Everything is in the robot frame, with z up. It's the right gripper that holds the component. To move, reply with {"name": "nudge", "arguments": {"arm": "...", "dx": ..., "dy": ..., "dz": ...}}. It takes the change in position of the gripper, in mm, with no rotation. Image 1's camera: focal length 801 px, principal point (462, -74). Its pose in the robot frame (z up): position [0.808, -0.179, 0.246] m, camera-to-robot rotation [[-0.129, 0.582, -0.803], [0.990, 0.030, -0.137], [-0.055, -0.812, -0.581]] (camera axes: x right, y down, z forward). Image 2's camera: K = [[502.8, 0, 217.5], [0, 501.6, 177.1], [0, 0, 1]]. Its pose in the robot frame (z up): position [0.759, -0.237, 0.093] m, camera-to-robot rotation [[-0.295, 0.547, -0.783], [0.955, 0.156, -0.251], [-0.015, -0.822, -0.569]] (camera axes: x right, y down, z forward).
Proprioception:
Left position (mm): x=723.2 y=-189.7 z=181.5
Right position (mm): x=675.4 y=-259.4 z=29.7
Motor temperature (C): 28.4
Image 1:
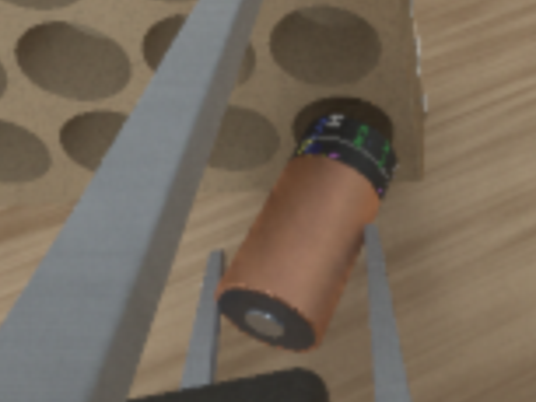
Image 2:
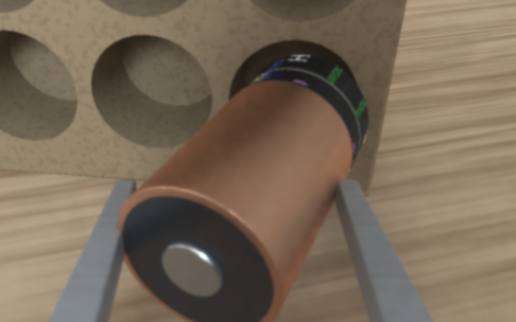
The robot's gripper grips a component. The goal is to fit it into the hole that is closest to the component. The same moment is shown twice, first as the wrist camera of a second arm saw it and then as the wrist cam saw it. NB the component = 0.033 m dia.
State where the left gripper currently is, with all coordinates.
x=723.2 y=-189.7 z=181.5
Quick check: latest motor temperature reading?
28.4 C
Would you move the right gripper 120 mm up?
{"name": "nudge", "arguments": {"arm": "right", "dx": 0.0, "dy": 0.0, "dz": 120.0}}
